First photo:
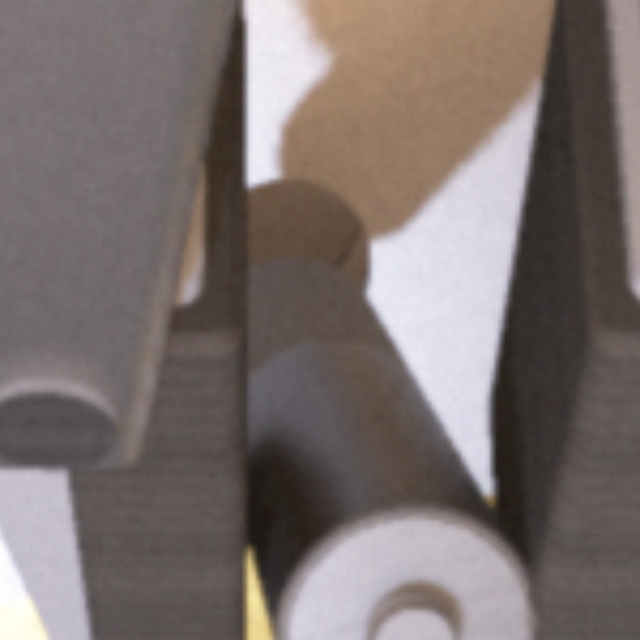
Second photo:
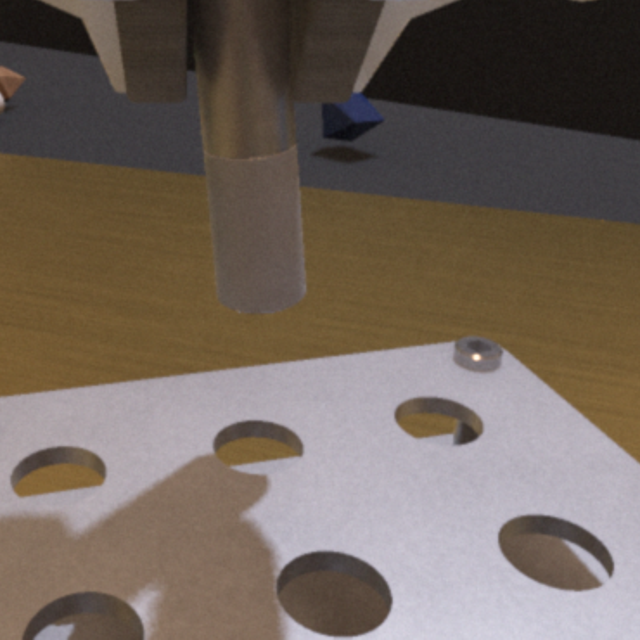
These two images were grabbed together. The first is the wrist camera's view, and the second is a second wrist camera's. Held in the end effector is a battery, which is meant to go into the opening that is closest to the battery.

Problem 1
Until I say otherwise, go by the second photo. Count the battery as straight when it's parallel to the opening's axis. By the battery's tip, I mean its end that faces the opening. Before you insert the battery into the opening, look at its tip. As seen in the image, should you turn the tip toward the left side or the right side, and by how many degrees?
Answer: The left side, 5.2 degrees
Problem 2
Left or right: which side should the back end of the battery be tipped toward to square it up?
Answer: Right
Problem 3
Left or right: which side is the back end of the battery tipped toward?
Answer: Left
